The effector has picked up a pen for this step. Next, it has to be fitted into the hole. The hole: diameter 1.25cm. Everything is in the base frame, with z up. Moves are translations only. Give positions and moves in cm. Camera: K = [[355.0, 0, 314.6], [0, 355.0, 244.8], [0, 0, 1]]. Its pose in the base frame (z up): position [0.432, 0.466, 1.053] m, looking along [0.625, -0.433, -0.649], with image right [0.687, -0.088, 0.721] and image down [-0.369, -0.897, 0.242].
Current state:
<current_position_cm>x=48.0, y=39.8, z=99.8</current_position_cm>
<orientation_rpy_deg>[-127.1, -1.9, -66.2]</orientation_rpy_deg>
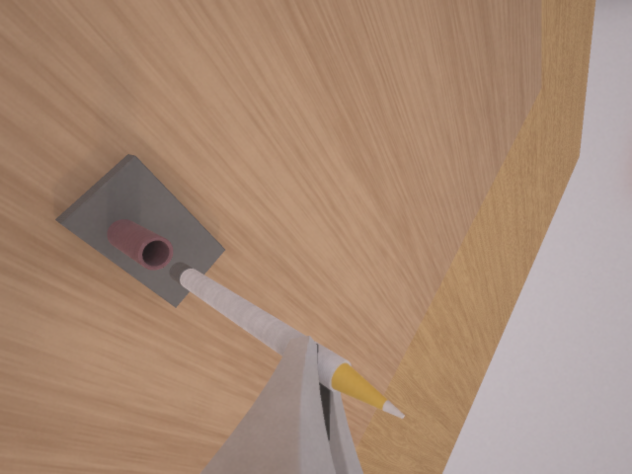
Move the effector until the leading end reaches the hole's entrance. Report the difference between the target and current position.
x=0.1, y=0.1, z=-2.3
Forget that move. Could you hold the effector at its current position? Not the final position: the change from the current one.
x=0.0, y=0.0, z=0.0
